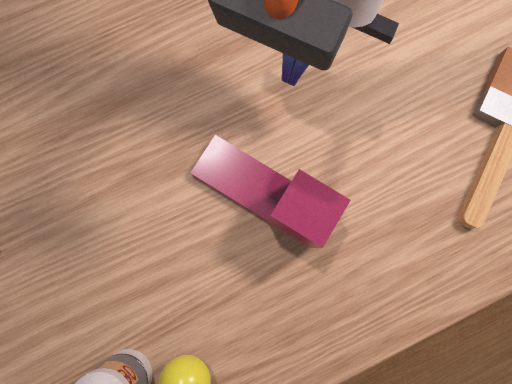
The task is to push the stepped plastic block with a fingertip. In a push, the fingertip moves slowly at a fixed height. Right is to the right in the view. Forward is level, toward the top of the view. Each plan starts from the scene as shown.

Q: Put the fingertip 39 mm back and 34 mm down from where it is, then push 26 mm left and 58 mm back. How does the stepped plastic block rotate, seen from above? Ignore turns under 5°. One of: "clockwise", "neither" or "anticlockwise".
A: anticlockwise

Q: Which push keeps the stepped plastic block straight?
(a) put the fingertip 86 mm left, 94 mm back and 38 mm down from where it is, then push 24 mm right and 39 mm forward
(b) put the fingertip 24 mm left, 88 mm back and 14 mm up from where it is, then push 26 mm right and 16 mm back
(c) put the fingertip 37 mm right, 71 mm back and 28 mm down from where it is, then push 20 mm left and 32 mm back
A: (b)

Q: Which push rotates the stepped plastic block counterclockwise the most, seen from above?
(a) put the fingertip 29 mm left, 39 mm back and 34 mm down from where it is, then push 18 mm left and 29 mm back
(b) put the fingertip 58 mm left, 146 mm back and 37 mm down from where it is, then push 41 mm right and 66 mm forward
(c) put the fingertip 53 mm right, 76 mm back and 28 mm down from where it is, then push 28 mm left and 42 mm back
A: (a)

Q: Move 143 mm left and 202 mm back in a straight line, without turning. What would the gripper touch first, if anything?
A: Nothing

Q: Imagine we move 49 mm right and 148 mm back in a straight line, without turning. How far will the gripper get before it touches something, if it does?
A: About 97 mm

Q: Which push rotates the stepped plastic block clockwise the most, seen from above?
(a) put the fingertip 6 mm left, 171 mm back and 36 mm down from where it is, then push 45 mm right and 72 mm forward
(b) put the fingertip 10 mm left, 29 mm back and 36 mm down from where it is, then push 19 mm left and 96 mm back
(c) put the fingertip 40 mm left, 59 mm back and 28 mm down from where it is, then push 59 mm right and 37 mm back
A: (c)
